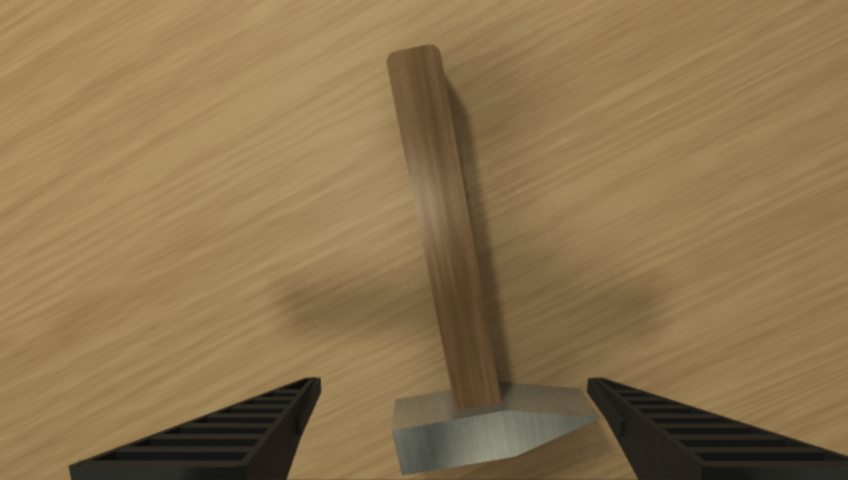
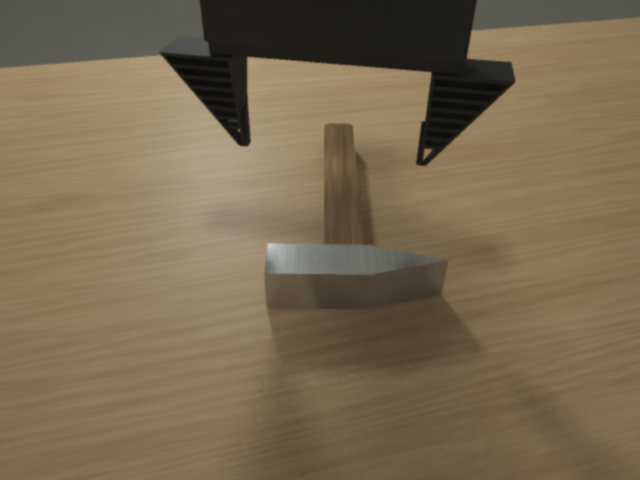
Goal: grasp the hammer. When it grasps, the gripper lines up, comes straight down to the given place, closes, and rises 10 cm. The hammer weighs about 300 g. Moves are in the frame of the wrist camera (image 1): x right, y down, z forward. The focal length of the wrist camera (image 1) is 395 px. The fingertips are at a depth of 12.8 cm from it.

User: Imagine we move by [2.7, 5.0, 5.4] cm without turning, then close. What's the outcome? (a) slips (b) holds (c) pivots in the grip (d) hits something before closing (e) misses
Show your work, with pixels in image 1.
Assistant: Open fingertips: [411, 450] and [598, 450]
Their height above the table: 1.0 cm
Way in: a finger hits the hammer at [408, 474].
Answer: d

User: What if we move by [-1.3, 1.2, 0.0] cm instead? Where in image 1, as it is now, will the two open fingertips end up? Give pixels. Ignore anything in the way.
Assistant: [282, 421] and [548, 421]

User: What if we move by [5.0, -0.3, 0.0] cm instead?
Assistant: [477, 375] and [742, 375]

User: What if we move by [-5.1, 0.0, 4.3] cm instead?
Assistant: [229, 348] and [428, 348]

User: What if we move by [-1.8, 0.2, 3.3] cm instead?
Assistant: [299, 359] and [509, 360]

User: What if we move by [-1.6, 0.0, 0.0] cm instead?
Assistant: [272, 384] and [537, 384]

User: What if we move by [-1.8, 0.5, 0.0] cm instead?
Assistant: [265, 400] and [530, 400]

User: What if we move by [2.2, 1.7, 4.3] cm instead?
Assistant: [398, 388] and [596, 388]
